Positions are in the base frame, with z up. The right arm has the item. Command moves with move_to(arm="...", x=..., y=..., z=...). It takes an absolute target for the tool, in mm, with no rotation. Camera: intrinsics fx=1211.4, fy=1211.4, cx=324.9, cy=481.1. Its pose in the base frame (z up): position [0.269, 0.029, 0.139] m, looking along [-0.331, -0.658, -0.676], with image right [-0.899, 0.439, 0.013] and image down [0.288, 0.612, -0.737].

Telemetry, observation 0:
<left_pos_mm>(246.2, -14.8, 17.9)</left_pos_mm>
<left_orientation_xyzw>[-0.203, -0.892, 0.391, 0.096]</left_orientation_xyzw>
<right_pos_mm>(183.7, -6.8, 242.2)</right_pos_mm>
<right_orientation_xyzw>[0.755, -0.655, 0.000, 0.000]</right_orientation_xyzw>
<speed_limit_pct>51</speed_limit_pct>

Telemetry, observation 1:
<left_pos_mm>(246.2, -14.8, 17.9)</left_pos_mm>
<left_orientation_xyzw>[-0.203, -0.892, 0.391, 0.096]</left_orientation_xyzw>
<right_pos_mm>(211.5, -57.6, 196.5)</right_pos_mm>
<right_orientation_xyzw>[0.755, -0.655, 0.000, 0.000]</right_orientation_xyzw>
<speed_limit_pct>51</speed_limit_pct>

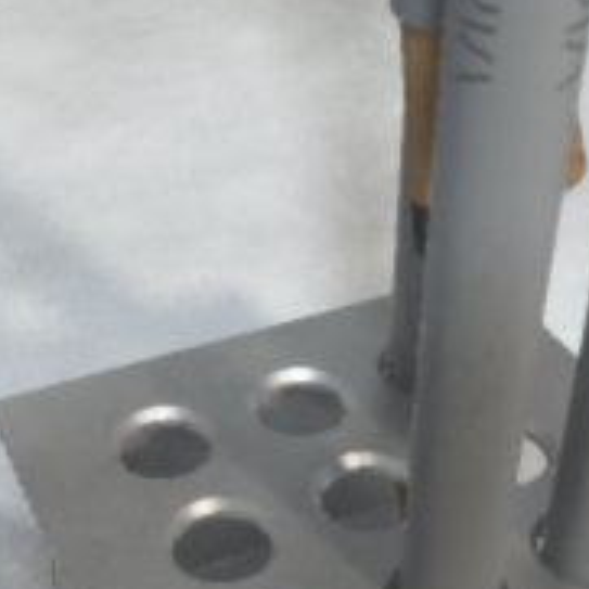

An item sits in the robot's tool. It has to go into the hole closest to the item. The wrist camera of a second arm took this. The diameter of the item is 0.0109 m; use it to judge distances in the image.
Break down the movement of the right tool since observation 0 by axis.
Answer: (27.8, -50.8, -45.7)

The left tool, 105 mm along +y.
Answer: move_to(arm="left", x=246.2, y=90.2, z=17.9)

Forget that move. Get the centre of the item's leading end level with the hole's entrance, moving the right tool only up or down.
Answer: move_to(arm="right", x=211.5, y=-57.6, z=162.6)
